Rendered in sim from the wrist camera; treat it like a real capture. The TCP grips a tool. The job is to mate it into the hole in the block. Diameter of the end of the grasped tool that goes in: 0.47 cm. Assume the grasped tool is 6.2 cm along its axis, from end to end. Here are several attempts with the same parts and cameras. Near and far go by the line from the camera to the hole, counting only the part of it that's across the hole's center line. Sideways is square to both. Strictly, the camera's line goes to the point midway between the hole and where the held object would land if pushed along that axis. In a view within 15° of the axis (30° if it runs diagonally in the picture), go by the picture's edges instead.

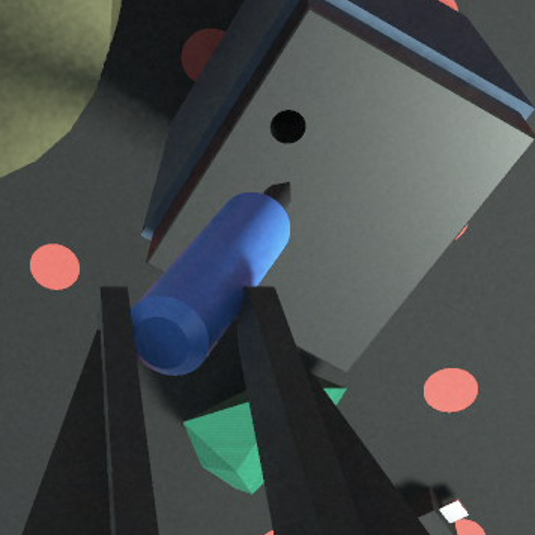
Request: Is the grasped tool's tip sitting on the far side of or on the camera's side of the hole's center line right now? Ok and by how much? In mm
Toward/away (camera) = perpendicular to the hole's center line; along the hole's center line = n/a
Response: far side, 4.1 mm

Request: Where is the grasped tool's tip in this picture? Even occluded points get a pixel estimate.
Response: [288, 183]

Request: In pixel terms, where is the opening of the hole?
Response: [287, 126]

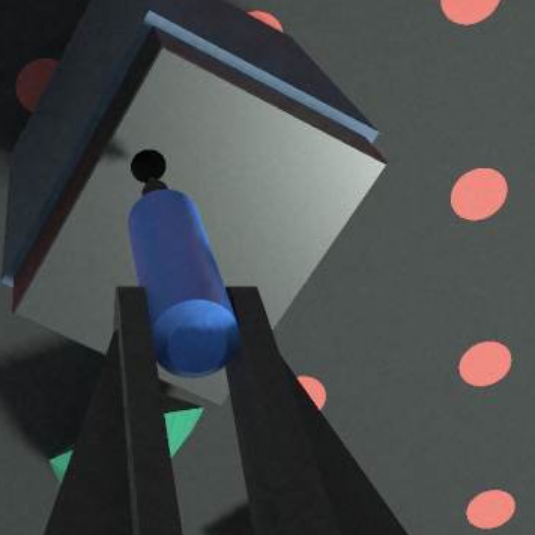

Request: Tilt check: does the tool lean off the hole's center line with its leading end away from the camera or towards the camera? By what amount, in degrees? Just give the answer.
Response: 0 degrees

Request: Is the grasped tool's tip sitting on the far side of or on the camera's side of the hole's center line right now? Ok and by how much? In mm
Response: 0.0 mm

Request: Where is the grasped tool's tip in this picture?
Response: [151, 178]

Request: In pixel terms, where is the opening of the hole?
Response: [148, 166]

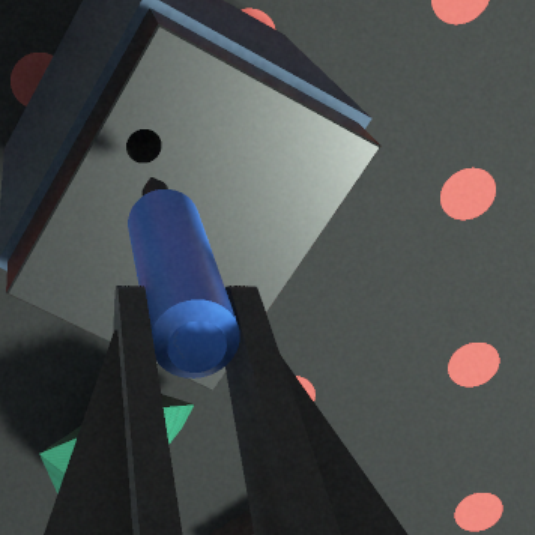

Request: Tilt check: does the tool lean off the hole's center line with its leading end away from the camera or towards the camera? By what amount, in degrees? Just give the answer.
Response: towards, 1 degree

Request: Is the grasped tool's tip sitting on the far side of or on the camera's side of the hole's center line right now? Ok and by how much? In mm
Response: far side, 3.2 mm

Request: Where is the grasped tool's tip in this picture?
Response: [151, 178]

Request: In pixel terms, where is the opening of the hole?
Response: [143, 146]

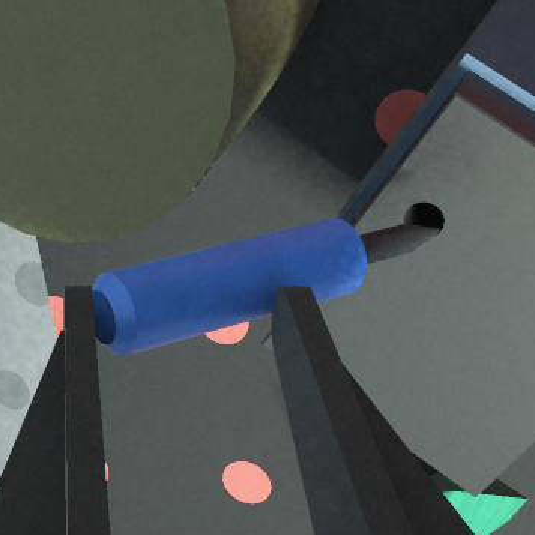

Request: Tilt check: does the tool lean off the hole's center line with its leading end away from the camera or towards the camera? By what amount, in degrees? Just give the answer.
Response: towards, 10 degrees

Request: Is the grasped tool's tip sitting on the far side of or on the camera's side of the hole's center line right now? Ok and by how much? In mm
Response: camera's side, 4.0 mm

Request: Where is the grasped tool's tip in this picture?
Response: [438, 230]

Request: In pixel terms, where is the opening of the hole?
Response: [423, 220]

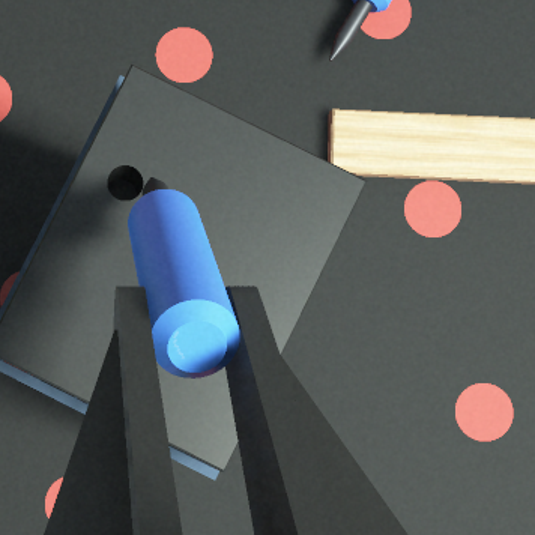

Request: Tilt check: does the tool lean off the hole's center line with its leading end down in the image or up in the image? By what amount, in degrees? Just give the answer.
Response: up, 31 degrees

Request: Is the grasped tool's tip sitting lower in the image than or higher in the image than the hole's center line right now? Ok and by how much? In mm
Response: 0.0 mm

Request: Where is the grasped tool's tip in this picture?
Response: [151, 178]

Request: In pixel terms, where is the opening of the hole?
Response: [125, 183]

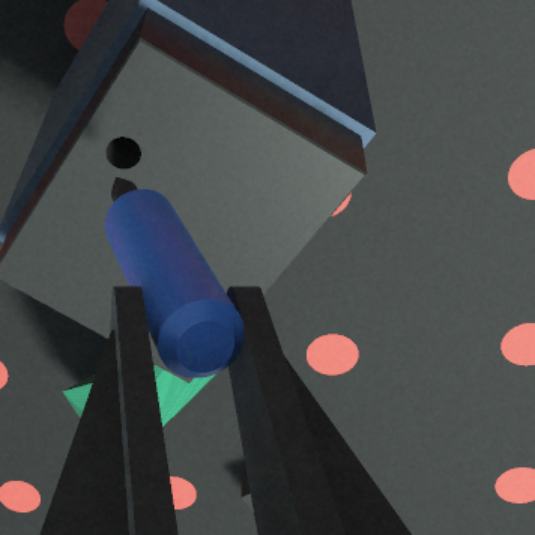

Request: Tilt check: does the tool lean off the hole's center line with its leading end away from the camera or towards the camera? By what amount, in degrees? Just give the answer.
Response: away, 11 degrees

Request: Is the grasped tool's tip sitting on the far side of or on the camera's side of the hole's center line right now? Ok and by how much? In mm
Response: 0.0 mm

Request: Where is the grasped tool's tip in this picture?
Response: [116, 178]

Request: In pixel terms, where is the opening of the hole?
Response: [123, 153]

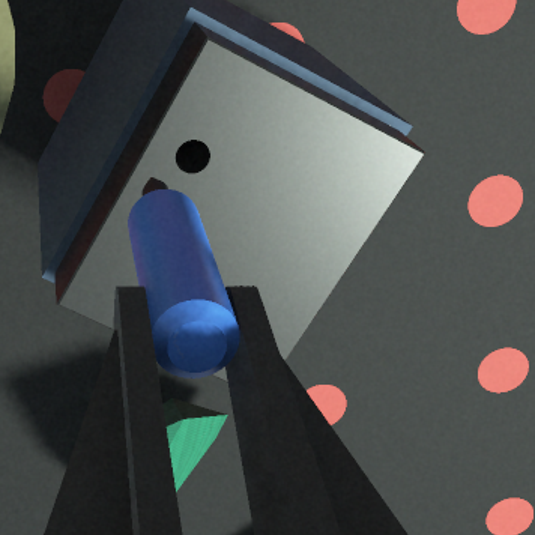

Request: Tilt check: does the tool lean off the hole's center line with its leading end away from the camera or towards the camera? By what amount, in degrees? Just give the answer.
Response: towards, 2 degrees

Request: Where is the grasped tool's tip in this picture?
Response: [151, 178]

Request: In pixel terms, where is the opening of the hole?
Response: [192, 156]

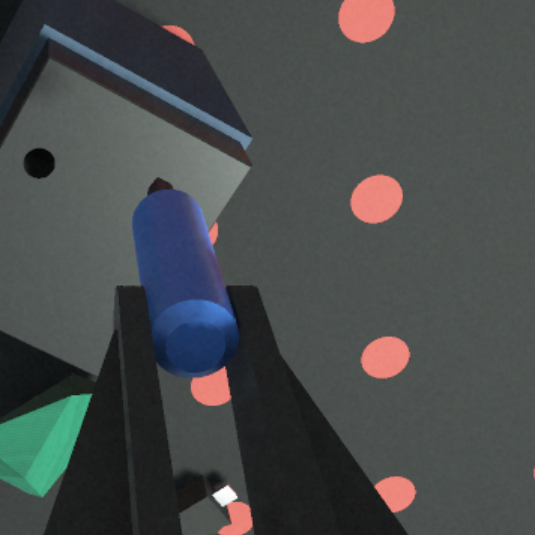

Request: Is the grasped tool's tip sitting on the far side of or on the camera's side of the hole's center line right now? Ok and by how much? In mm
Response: camera's side, 4.1 mm

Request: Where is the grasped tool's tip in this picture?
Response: [157, 179]

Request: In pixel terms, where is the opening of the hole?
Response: [39, 163]
